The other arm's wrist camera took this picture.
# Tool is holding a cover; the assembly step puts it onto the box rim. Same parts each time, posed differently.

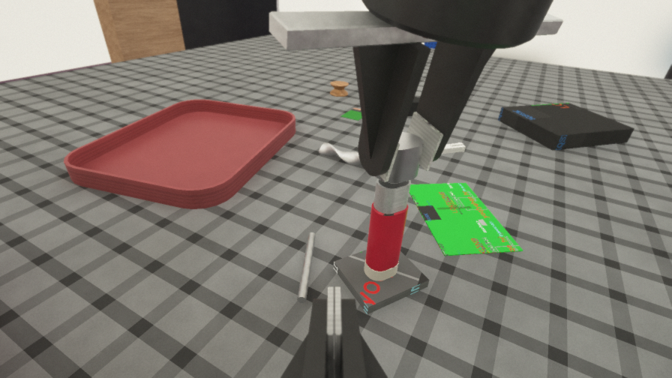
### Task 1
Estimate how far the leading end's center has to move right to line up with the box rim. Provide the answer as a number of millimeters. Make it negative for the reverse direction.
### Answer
0.0
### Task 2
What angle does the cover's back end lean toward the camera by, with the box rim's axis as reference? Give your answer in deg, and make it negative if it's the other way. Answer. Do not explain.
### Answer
0
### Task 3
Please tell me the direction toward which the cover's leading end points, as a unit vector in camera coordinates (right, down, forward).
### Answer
[-0.04, 0.85, 0.53]

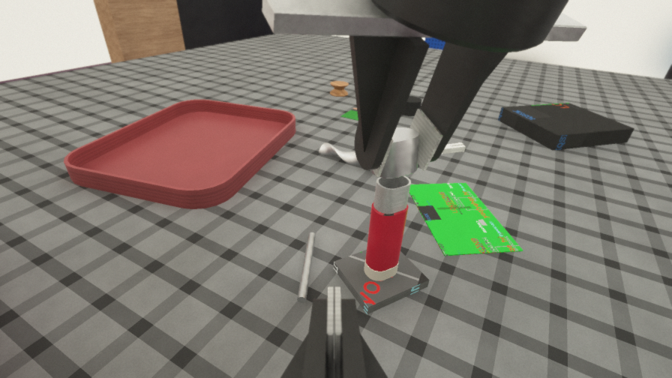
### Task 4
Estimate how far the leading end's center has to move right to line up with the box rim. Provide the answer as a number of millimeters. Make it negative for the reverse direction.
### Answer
0.8
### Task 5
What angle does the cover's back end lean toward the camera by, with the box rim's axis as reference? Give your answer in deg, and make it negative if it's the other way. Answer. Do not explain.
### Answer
-3
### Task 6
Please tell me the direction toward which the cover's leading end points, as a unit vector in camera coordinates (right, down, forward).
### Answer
[0.07, 0.88, 0.46]

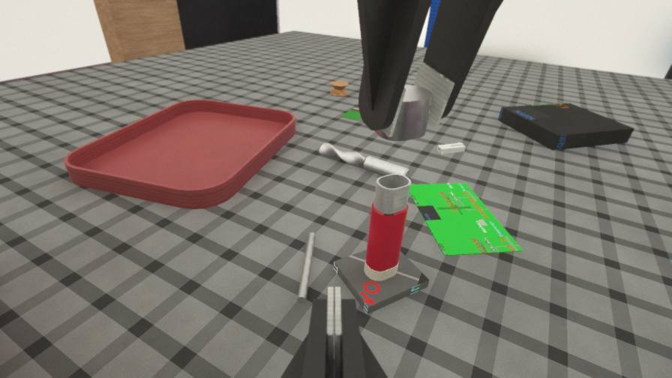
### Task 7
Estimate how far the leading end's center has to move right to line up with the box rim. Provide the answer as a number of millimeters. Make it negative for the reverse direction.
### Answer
0.5
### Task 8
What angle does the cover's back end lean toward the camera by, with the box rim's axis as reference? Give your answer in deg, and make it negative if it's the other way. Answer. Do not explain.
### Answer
3
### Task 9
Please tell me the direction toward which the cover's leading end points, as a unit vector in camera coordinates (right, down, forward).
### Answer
[-0.02, 0.82, 0.58]

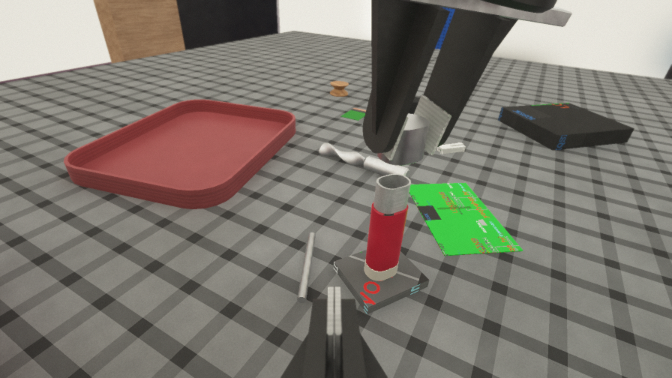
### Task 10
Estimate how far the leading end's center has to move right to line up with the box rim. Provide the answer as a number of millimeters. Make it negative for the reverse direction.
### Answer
-1.2
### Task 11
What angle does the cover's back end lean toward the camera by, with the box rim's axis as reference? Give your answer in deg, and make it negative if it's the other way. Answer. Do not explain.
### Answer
1
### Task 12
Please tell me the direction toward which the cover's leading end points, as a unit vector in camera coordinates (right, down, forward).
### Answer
[-0.03, 0.84, 0.54]

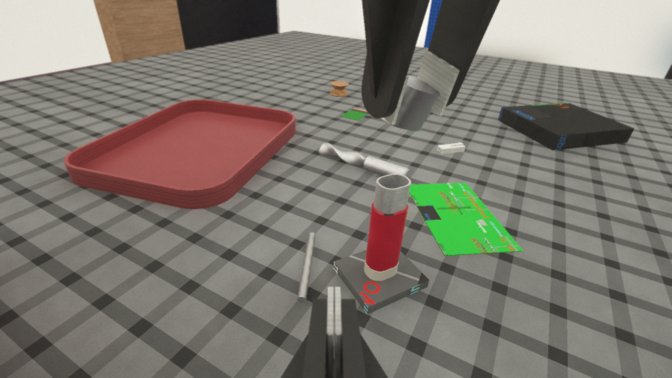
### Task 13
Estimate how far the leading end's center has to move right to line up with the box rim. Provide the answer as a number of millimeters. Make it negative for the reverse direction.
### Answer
2.3
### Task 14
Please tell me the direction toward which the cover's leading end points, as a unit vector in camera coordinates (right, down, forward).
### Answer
[-0.36, 0.77, 0.53]

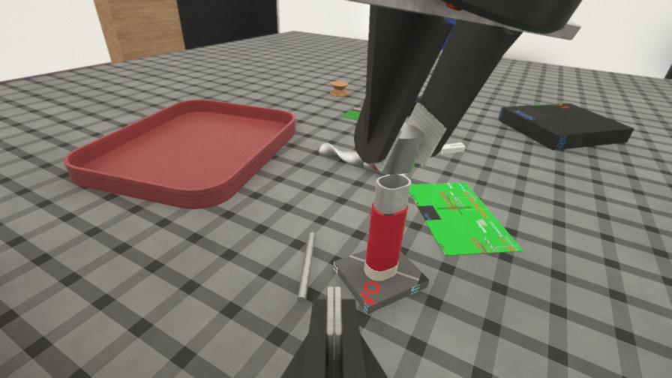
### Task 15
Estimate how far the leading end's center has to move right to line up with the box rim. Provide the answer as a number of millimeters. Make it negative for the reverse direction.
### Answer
3.1
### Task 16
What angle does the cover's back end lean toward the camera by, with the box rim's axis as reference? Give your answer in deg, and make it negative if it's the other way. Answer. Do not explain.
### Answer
-2
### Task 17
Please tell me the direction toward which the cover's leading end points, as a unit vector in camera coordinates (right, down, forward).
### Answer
[-0.18, 0.84, 0.51]

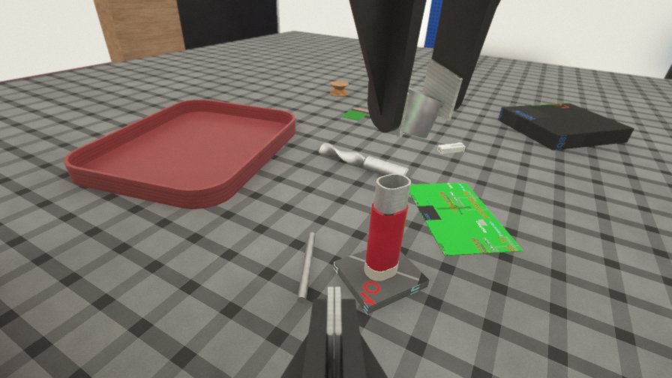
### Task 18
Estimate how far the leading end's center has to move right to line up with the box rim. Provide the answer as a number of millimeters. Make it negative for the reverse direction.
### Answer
-1.5
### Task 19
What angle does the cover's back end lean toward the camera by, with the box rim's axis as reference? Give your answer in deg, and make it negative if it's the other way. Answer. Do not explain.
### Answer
-12
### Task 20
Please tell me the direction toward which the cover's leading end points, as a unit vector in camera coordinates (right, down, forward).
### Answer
[-0.36, 0.85, 0.38]

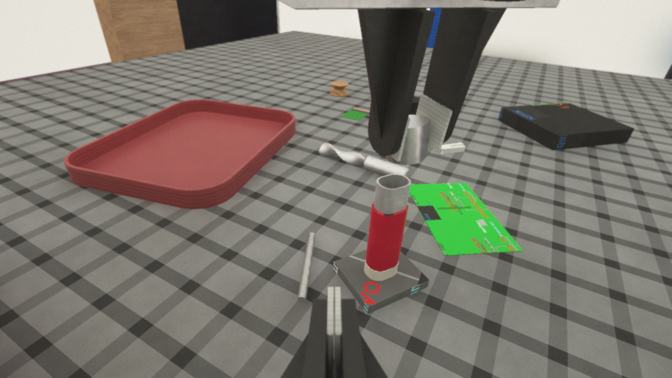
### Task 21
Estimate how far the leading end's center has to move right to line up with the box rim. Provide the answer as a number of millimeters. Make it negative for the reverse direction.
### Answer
-4.4
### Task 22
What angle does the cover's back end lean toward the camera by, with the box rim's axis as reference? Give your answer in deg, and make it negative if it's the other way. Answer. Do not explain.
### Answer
-4
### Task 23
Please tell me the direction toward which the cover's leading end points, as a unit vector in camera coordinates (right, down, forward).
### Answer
[0.06, 0.89, 0.44]
